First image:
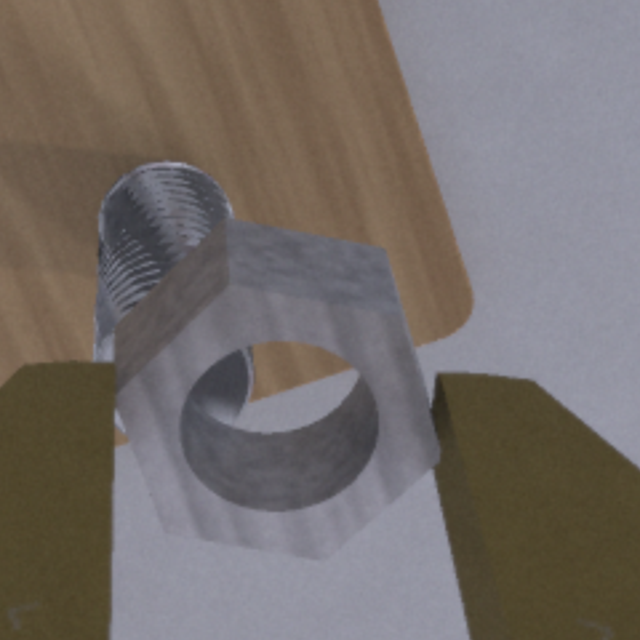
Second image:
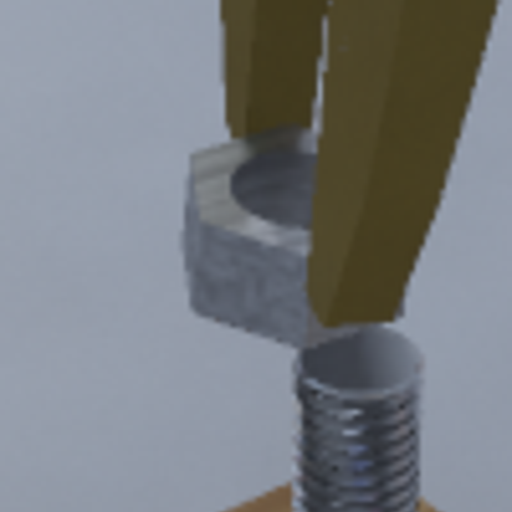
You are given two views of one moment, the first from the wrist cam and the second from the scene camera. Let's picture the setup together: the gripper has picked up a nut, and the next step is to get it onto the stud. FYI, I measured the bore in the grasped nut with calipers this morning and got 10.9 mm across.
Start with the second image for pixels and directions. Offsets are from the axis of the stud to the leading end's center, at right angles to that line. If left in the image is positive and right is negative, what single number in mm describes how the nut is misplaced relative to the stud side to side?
+5.2 mm
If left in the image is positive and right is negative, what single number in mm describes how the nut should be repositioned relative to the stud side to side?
-5.2 mm
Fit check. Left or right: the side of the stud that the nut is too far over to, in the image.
Left
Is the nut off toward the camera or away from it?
away
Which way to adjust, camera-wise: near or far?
Near.
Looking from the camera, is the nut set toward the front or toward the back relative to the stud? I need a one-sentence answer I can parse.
It is set toward the back.
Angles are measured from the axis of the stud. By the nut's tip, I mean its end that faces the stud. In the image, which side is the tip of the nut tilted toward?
Left
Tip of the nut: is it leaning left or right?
Left.
